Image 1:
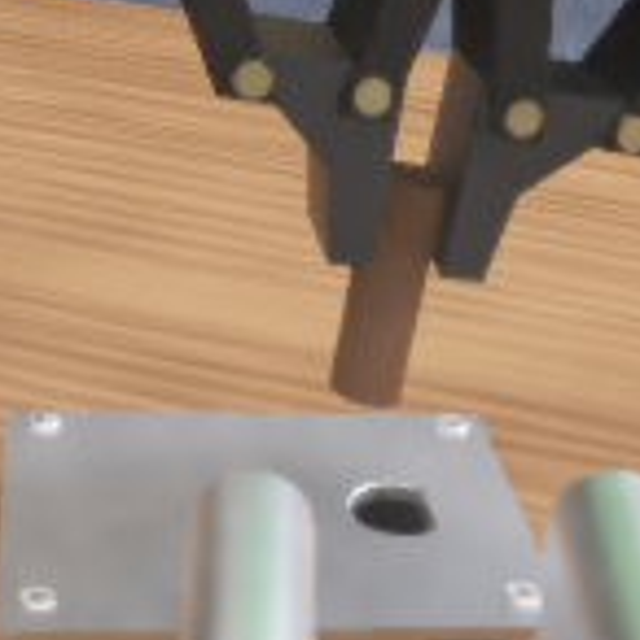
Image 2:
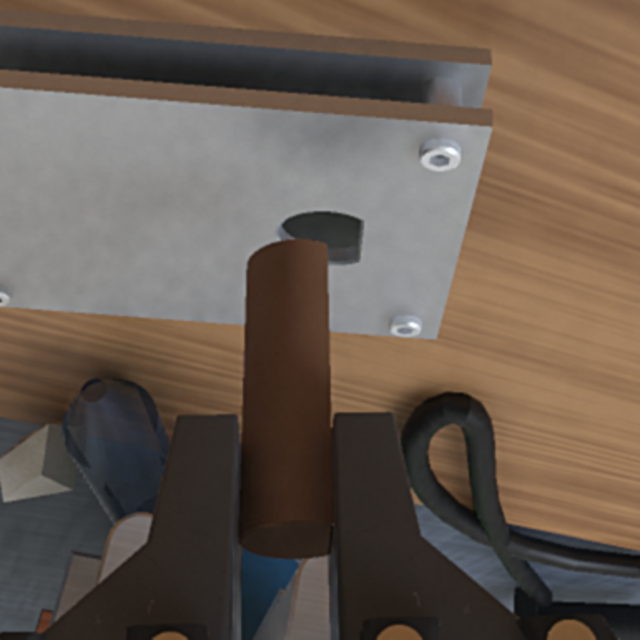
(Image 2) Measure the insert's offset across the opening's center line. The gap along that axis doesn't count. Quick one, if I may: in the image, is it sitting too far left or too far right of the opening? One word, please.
left

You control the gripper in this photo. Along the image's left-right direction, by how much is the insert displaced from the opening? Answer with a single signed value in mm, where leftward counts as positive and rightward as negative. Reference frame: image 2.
+3.6 mm

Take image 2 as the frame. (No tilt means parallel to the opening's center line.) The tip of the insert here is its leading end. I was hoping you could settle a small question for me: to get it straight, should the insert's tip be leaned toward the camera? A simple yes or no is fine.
Yes

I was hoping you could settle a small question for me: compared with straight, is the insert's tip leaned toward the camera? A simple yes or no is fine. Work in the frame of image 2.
No

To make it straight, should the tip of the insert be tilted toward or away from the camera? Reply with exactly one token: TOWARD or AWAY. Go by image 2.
TOWARD

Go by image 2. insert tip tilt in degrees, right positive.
-5

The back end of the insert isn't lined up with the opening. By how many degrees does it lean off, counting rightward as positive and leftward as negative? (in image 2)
+5°

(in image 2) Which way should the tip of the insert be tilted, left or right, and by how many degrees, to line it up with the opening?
Right, 5 degrees

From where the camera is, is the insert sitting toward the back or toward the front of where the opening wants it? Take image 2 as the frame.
front
